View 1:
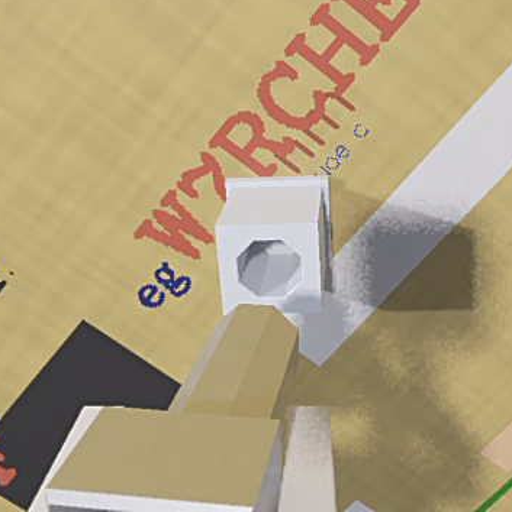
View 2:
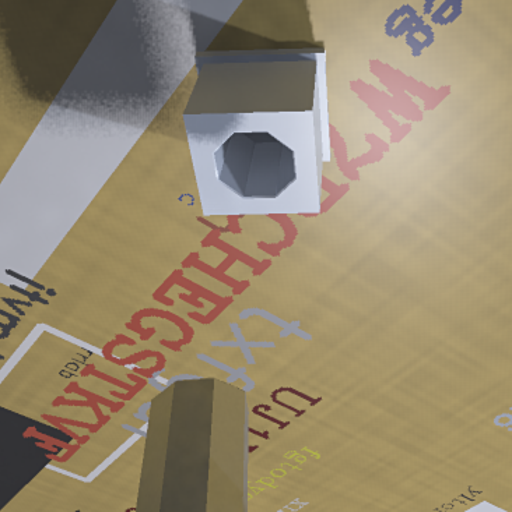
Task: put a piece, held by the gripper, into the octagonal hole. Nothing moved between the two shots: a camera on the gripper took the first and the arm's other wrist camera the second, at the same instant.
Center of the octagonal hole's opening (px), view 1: [269, 269]
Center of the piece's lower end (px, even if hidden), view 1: [258, 340]
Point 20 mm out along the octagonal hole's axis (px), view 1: [259, 312]
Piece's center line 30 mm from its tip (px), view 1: [208, 458]
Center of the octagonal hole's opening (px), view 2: [255, 166]
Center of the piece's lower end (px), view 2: [201, 402]
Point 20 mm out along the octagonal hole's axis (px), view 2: [244, 220]
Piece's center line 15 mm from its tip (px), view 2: [195, 483]
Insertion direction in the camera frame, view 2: [0.00, -0.59, 0.81]
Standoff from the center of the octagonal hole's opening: 52.5 mm
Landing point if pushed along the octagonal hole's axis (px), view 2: [239, 219]
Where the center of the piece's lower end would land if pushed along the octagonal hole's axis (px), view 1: [285, 217]
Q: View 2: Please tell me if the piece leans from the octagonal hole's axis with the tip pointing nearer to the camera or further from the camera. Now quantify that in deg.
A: Nearer, 2 degrees
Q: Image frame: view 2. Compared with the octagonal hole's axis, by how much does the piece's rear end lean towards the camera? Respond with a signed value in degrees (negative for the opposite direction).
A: -2
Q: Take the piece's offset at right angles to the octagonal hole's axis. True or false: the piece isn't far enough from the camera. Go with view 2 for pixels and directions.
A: False
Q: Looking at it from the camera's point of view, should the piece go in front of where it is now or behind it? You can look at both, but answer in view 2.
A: front
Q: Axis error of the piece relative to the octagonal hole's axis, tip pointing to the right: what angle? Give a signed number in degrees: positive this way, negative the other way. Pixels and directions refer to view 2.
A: -7
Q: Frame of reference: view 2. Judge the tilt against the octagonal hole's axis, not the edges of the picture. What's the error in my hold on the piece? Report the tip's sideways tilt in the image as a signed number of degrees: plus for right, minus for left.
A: -7°
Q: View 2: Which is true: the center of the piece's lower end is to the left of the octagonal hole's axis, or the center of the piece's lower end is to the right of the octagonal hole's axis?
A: Left
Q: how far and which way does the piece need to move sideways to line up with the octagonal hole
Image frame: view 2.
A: 0.9 mm right
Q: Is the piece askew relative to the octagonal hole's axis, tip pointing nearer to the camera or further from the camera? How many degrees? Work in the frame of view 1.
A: Further, 2 degrees
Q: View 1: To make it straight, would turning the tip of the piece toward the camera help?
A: Yes
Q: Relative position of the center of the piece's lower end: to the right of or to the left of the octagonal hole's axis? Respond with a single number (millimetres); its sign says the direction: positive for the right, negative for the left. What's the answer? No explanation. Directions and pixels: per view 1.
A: +1.2
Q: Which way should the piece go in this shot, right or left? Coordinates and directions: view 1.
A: It should go left.
